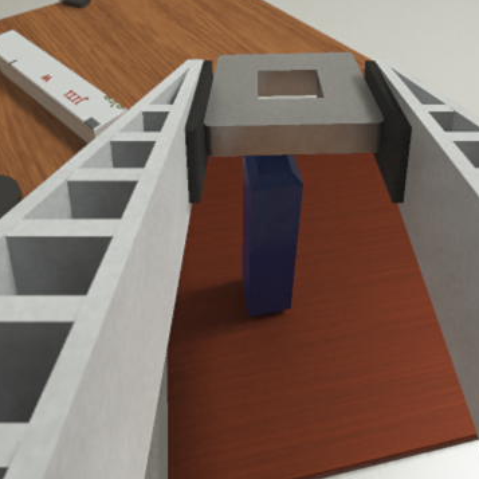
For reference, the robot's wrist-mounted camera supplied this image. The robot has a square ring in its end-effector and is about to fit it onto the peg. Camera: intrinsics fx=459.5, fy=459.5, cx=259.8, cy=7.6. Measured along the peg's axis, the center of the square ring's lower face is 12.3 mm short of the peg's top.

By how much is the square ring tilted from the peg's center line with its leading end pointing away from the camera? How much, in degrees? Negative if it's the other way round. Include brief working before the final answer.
If it were straight, the square ring would be seen about 49° from end-on
It's seen about 60° from end-on
Its back end leans 60 - 49 = 11° farther from the camera, so its leading end points closer to the camera
Answer: -11

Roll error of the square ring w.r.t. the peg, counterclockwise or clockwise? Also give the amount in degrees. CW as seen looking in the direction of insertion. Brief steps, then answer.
Across its leading end, its midline runs from (213, 112) to (364, 109)
Matched to the peg, that would run from (213, 119) to (360, 102)
So it's rolled about 10° clockwise
Answer: Clockwise, 10°

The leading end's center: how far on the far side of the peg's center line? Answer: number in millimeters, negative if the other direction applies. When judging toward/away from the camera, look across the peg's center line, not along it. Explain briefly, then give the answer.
Leading end at (289, 110), peg at (272, 160)
Gap along the axis ≈ 12.3 mm
Pushed straight on, it lands at (286, 154)
Its miss has a component of 7.4 px farther from the camera
Scale that way ≈ 3.55 px/mm
Offset = 7.4 / 3.55 = 2.1 mm
Answer: 2.1

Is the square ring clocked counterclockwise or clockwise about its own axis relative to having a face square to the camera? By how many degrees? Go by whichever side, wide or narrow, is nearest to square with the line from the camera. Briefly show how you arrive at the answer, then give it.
Across its leading end, its midline runs from (213, 112) to (364, 109)
Square to the camera, that would run from (214, 110) to (365, 111)
So it's rolled about 3° counterclockwise
Answer: Counterclockwise, 3°

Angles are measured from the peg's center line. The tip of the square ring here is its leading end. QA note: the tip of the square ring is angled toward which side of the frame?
Right

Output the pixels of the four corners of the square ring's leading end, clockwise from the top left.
(220, 78), (350, 76), (383, 154), (204, 157)

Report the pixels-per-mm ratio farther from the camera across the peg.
3.6

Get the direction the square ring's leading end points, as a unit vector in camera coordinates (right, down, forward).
[0.02, 0.96, 0.29]

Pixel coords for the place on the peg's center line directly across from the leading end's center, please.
(274, 116)
